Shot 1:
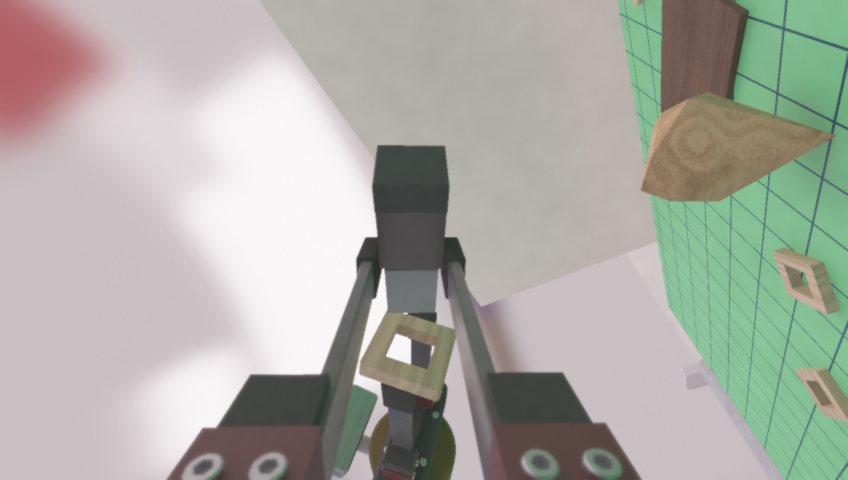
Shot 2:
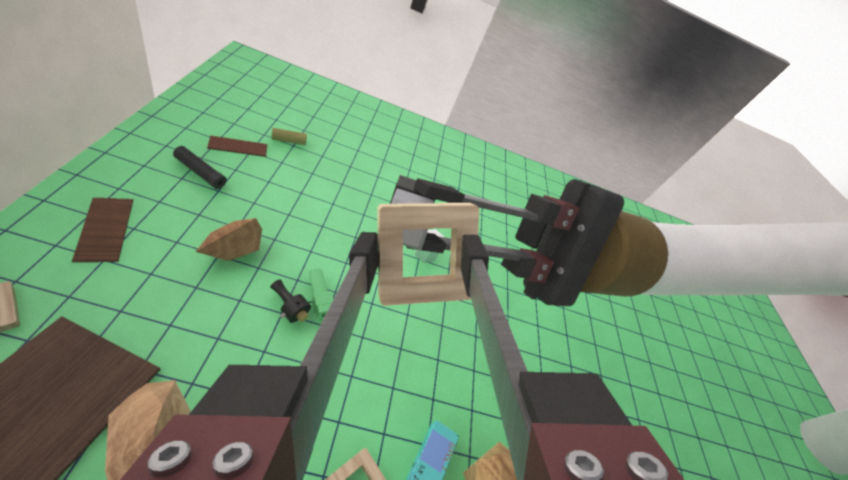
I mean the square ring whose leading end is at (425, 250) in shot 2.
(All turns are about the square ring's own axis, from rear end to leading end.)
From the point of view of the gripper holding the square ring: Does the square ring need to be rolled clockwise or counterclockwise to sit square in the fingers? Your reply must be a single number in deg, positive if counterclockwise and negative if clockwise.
-0.5
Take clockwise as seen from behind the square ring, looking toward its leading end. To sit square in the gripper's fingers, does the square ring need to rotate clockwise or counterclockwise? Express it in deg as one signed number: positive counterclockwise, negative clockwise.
-0.5
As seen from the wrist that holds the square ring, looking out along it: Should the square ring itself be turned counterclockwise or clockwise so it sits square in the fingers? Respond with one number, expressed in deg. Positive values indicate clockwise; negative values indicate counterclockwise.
0.5
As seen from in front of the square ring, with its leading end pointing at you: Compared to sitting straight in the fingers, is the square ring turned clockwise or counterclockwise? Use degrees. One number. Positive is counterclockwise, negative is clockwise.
-0.5
